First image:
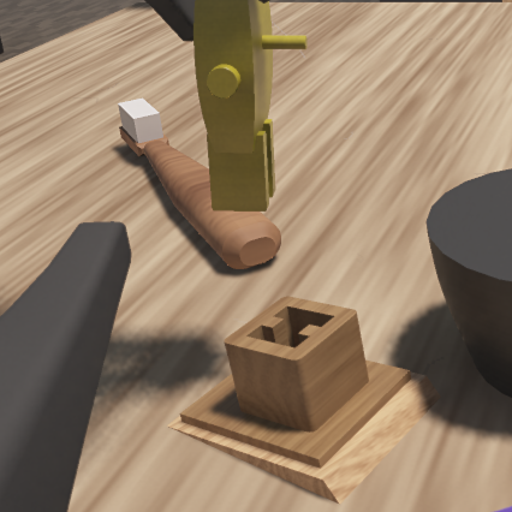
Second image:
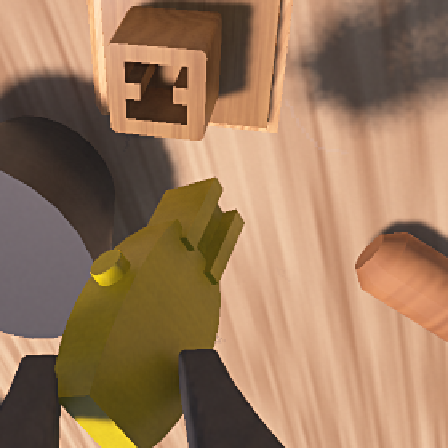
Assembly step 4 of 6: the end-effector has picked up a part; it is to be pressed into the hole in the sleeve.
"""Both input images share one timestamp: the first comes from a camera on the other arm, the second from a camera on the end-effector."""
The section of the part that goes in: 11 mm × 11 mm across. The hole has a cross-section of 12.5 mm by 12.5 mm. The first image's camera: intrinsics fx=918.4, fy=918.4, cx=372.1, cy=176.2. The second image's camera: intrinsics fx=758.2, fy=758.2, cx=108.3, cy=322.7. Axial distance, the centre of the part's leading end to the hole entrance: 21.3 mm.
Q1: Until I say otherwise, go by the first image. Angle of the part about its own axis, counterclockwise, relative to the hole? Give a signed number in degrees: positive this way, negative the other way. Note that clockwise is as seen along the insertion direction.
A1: 31

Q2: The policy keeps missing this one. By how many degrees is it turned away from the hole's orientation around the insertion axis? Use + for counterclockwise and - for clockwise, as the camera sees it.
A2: 31°

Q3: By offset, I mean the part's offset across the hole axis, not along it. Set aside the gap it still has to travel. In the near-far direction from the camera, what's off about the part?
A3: It's too far from the camera.

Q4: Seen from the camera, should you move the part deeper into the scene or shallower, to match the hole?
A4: Shallower

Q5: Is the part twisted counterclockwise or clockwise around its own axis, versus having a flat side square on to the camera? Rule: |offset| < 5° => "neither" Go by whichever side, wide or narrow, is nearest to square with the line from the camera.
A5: Clockwise

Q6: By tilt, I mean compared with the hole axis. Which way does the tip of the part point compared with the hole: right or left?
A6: Left

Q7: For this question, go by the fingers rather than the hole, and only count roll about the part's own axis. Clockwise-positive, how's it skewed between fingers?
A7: -36°

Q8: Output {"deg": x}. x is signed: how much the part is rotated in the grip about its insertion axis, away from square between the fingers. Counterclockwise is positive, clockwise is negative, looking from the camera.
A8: {"deg": 36}

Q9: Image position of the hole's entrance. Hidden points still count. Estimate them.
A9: [290, 326]

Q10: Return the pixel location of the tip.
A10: [244, 201]

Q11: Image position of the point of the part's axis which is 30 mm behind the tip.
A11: [236, 56]

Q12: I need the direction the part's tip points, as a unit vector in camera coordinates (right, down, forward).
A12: [0.01, 0.94, 0.34]

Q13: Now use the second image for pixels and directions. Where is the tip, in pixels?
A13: [205, 205]

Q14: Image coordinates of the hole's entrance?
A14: [156, 93]

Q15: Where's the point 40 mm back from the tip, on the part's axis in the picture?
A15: [123, 376]

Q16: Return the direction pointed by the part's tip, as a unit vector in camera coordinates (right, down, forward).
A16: [0.39, -0.74, 0.55]

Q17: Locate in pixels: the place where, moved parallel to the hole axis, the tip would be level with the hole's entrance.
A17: [226, 139]

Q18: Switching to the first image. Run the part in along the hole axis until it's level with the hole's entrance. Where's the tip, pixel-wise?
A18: [265, 294]

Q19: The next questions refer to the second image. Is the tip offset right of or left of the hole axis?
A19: Right

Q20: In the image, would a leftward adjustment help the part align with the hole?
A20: Yes
